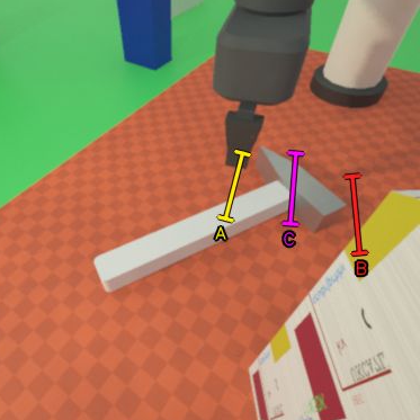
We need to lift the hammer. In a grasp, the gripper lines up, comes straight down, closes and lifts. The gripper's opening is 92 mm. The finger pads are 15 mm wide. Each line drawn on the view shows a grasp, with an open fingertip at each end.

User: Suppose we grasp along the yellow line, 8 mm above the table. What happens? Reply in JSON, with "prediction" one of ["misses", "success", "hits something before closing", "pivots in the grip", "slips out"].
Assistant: {"prediction": "hits something before closing"}
